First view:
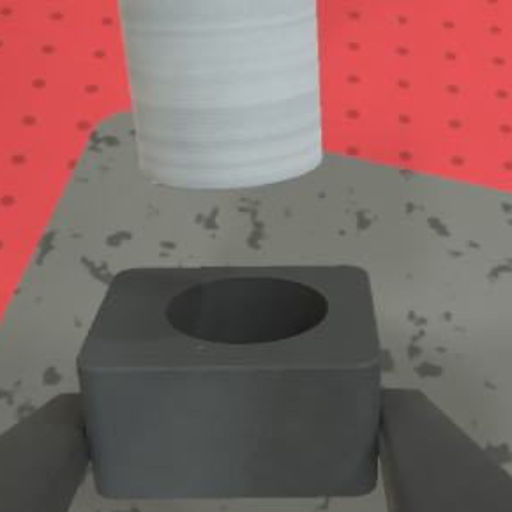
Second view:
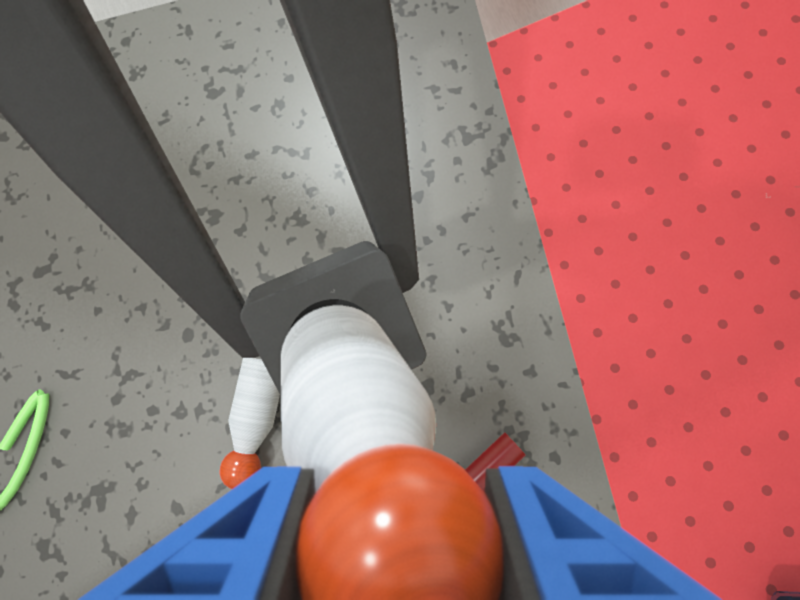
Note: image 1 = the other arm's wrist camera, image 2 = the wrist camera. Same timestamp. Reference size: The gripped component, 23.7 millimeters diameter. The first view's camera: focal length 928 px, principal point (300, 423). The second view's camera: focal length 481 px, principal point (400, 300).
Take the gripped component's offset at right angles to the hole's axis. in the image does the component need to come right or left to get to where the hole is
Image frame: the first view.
right

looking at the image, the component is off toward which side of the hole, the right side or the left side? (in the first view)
the left side

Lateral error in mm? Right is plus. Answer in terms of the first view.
-1.1 mm

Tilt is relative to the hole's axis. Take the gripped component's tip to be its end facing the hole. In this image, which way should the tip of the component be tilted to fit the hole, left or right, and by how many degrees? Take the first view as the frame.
Left, 2 degrees

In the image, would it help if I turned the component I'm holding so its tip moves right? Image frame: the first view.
No

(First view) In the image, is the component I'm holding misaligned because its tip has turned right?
Yes

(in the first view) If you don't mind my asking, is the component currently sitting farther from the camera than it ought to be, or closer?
closer

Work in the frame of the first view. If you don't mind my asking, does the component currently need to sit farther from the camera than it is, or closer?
farther
